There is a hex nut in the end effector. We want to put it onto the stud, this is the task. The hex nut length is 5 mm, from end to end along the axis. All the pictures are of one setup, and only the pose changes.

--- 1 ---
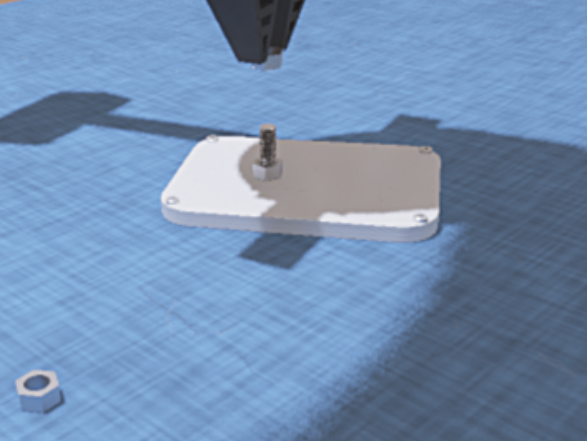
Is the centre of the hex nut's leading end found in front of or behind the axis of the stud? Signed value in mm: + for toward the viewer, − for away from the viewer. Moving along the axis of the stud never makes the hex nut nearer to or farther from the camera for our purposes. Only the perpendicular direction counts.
0

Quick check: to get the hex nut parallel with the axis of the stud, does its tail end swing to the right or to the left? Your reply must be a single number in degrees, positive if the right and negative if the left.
0

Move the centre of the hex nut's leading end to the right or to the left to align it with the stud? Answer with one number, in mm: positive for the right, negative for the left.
0

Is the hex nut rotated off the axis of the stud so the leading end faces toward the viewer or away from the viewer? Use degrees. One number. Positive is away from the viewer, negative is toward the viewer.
4
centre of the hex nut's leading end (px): [267, 65]
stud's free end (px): [267, 126]
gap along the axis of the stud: 21 mm

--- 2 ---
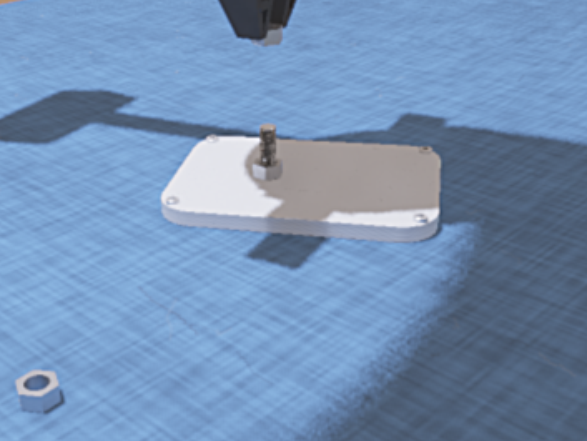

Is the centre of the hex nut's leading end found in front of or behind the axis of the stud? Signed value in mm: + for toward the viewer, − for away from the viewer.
0

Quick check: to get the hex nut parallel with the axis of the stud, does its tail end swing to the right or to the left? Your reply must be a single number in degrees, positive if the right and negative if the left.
0

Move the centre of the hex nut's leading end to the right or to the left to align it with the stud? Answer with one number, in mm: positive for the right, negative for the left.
0

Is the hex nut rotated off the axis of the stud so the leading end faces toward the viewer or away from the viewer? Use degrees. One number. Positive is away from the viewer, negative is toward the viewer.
0
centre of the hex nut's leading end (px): [267, 42]
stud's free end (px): [267, 126]
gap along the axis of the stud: 29 mm

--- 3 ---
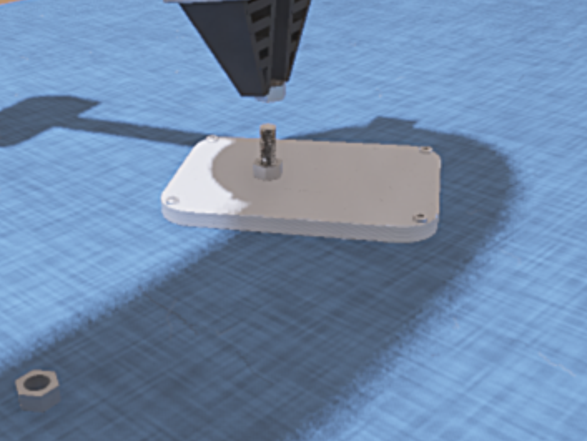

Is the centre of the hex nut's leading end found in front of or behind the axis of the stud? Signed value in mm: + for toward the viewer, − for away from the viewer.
3

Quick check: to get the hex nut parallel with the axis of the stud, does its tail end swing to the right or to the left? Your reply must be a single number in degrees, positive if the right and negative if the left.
2

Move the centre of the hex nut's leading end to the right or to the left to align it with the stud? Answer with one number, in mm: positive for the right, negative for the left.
-1

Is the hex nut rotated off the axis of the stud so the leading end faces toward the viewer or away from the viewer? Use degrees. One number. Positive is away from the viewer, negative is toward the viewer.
-2
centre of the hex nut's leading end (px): [270, 98]
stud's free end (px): [267, 126]
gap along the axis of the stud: 11 mm

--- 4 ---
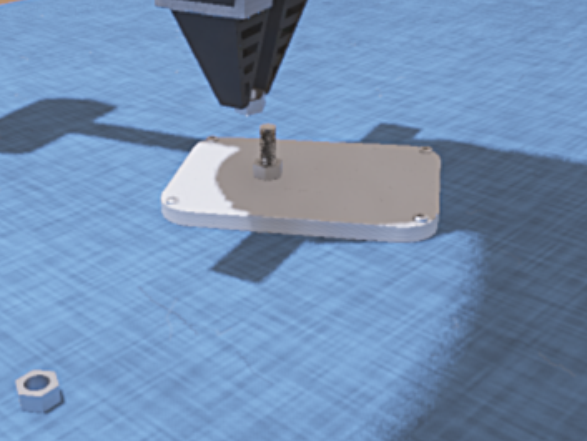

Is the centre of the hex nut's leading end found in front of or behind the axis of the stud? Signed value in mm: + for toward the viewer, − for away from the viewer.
6

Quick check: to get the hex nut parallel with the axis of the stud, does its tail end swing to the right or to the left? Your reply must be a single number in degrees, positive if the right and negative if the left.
5

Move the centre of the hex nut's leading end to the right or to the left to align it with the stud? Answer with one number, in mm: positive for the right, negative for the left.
6

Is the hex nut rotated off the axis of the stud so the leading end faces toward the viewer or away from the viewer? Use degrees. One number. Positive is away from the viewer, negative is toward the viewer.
10
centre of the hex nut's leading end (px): [250, 108]
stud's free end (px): [267, 126]
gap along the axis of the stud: 9 mm

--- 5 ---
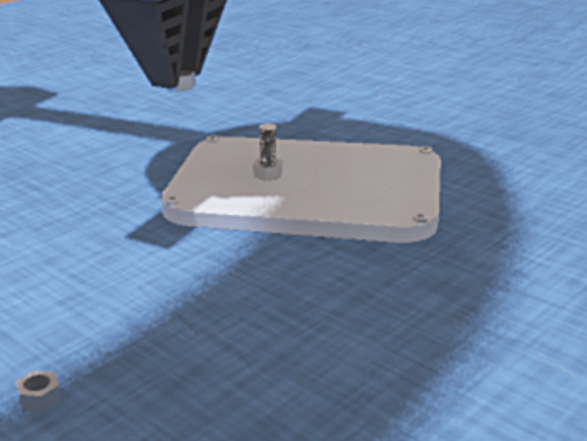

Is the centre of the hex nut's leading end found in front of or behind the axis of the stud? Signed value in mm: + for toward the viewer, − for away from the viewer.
-14

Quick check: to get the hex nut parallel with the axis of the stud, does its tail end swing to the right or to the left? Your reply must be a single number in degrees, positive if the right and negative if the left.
7

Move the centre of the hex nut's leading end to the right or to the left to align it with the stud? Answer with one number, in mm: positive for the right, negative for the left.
30

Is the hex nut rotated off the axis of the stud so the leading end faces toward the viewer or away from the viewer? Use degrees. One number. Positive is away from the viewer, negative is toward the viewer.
-4
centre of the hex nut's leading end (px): [182, 88]
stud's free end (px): [267, 126]
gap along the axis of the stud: 10 mm

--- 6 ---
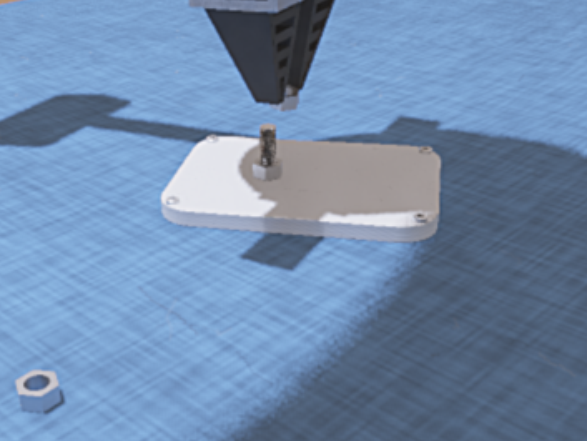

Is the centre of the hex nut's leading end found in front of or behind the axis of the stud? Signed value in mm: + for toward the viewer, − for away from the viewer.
0

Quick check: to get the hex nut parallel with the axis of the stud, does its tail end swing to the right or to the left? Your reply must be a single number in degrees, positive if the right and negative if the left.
-2

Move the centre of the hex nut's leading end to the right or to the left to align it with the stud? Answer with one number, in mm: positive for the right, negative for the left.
-5

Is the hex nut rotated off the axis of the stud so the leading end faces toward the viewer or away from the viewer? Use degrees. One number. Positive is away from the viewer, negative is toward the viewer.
6
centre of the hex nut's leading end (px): [283, 105]
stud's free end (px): [267, 126]
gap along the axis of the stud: 8 mm
